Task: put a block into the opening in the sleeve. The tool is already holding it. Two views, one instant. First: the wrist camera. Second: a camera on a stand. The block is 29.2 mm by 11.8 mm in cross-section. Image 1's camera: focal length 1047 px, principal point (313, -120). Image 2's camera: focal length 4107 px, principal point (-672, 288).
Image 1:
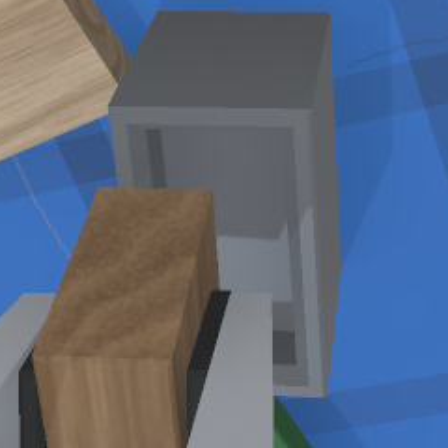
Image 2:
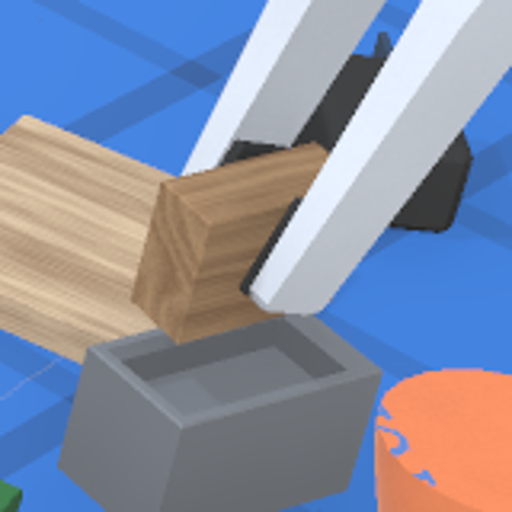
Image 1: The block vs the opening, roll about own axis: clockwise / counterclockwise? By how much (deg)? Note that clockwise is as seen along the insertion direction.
clockwise, 1°

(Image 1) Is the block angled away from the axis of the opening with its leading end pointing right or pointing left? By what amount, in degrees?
left, 3°

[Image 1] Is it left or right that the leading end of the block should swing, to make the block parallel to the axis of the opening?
right

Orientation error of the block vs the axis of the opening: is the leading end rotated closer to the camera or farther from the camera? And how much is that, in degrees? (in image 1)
closer, 1°

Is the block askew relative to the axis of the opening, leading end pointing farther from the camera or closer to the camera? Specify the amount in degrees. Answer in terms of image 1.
closer, 1°

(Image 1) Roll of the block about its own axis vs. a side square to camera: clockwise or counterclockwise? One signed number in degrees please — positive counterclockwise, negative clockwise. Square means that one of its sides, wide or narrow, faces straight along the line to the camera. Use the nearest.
16

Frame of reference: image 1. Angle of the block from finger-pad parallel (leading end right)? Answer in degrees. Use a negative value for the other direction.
2

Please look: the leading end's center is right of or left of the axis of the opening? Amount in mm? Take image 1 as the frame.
left, 4.6 mm

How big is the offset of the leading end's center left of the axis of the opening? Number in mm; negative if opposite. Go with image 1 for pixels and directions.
4.6
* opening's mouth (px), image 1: (221, 261)
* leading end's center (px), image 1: (166, 297)
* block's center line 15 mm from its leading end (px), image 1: (135, 415)
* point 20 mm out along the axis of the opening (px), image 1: (182, 403)
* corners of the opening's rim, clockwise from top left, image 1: (141, 136), (279, 139), (295, 375), (169, 370)
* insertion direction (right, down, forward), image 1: [0.10, -0.34, 0.93]
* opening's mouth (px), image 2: (236, 357)
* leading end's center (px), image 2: (230, 302)
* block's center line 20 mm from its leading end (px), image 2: (260, 194)
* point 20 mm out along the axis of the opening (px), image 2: (267, 246)
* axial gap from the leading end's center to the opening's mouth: 6.8 mm
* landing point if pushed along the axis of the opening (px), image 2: (220, 339)
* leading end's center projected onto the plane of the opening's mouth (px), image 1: (180, 254)

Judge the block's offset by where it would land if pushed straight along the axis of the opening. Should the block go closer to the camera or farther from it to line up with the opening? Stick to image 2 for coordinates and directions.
Closer
